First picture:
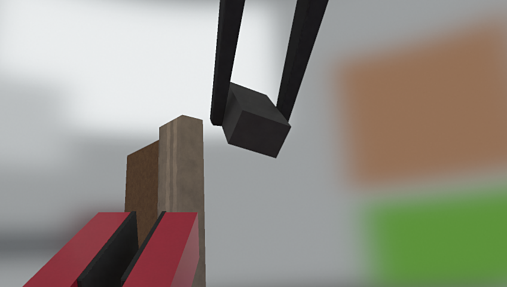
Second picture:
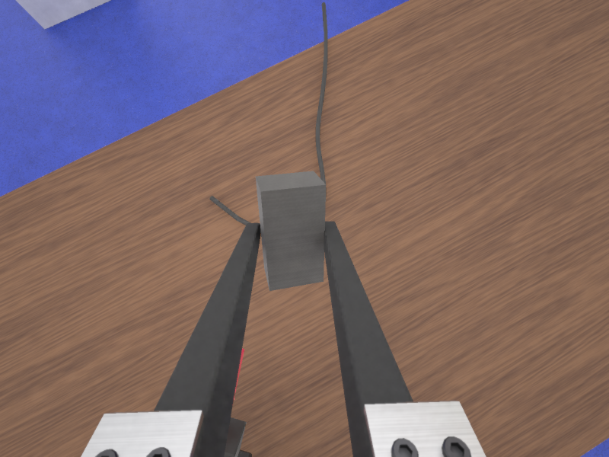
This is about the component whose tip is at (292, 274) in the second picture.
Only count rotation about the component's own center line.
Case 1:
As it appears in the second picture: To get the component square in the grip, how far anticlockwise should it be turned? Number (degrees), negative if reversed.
-13
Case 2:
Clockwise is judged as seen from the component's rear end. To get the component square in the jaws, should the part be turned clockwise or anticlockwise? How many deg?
13 deg clockwise
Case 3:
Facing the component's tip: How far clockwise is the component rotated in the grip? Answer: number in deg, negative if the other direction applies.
13
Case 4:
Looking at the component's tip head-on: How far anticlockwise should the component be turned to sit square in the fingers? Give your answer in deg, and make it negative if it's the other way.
13
